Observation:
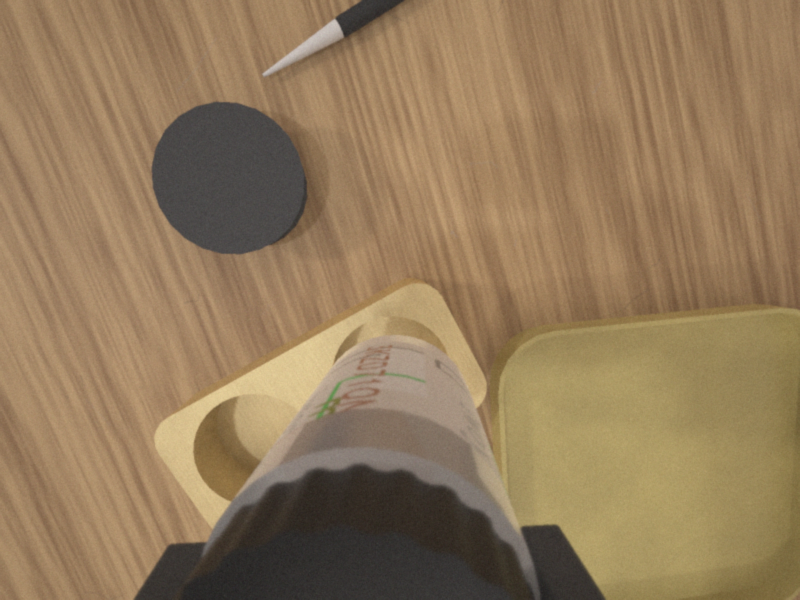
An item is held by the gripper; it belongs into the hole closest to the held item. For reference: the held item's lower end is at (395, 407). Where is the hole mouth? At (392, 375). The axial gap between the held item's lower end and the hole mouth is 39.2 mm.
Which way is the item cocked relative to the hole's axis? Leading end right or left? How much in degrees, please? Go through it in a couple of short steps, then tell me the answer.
Leading end at (395, 407)
50 mm back along its center line: (381, 500)
If it were straight, that would be at (410, 502)
The difference has a component of 27.9 px left
At about 4.77 px/mm, that's 27.9 / 4.77 = 5.8 mm
Its rear end leans asin(5.8 / 50) = 7° that way, so its leading end points right
Final answer: 7 deg right
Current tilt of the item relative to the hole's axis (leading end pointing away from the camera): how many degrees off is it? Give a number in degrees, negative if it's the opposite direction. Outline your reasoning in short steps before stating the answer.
Leading end at (395, 407)
50 mm back along its center line: (381, 500)
If it were straight, that would be at (410, 502)
The difference has a component of 6.4 px closer to the camera
At about 4.36 px/mm, that's 6.4 / 4.36 = 1.5 mm
Its rear end leans asin(1.5 / 50) = 2° that way, so its leading end points farther from the camera
Final answer: 2
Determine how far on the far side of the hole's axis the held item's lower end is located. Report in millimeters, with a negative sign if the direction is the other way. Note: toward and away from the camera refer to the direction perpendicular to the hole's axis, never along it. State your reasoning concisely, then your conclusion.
Leading end at (395, 407), hole at (392, 375)
Gap along the axis ≈ 39.2 mm
Pushed straight in, it lands at (389, 370)
Its miss has a component of 4.8 px closer to the camera
Scale that way ≈ 2.21 px/mm
Offset = 4.8 / 2.21 = 2.2 mm
Final answer: -2.2
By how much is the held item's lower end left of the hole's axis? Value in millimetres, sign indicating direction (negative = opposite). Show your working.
Leading end at (395, 407), hole at (392, 375)
Gap along the axis ≈ 39.2 mm
Pushed straight in, it lands at (389, 370)
Its miss has a component of 1.7 px left
Scale that way ≈ 2.3 px/mm
Offset = 1.7 / 2.3 = 0.7 mm
Final answer: 0.7
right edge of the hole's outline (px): (450, 365)
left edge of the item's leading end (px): (328, 416)
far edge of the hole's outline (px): (401, 430)
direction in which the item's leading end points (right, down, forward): [0.05, -0.12, 0.99]
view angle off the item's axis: 23 deg
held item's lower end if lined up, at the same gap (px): (398, 412)
